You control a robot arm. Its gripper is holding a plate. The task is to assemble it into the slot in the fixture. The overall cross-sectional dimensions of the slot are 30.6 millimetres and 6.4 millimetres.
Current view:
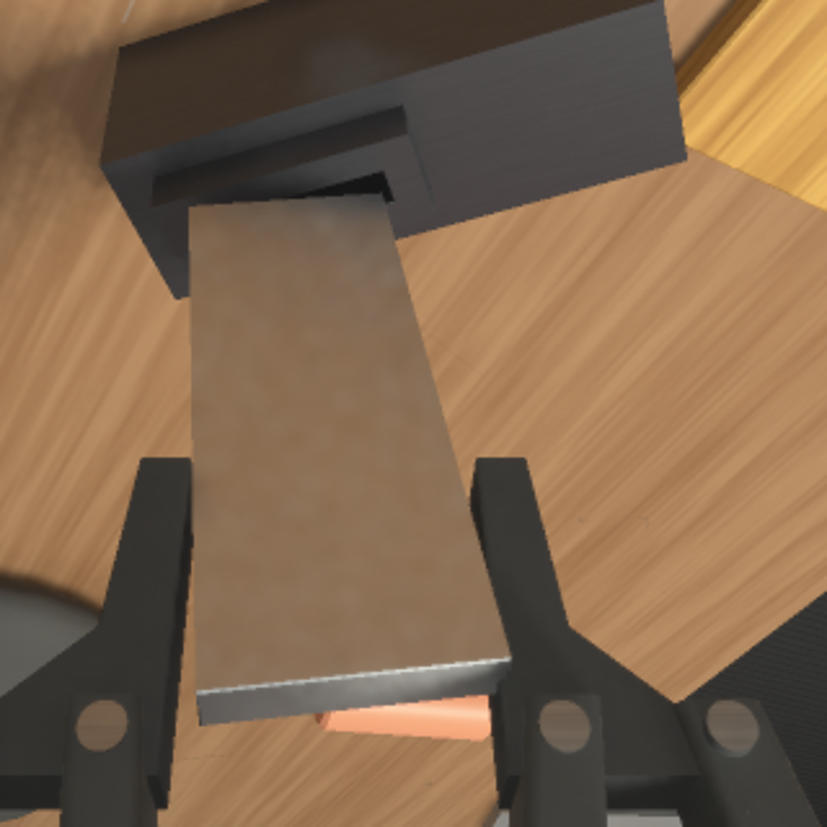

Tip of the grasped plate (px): (286, 213)
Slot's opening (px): (295, 213)
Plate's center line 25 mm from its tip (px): (300, 313)
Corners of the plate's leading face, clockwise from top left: (188, 205), (381, 192), (381, 220), (191, 234)
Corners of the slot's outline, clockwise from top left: (196, 224), (383, 171), (394, 201), (211, 252)
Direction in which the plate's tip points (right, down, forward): [-0.11, -0.54, 0.84]
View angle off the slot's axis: 39.5 degrees
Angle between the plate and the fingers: 13.5 degrees
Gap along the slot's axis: 2.9 mm
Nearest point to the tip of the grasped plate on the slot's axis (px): (295, 224)
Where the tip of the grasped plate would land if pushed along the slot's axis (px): (286, 201)
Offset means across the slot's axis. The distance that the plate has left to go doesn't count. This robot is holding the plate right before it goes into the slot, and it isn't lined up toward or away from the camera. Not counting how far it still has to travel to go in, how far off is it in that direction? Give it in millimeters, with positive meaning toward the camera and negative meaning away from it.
+2.4 mm
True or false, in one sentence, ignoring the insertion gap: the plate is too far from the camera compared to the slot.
False, it is not too far from the camera.
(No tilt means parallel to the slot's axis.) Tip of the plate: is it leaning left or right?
Left.
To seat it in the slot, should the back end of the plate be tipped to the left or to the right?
left
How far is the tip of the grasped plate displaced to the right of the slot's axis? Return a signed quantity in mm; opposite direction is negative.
-1.4
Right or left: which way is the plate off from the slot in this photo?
It's off to the left.
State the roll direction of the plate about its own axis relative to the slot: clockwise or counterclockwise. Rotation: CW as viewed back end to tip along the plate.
Clockwise
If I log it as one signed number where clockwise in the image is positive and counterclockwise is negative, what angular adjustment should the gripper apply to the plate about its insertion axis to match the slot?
-17.5°
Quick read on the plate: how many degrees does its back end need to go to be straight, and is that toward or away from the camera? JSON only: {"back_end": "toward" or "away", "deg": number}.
{"back_end": "away", "deg": 6.3}
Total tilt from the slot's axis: 7.2 degrees
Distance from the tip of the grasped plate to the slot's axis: 2.7 mm
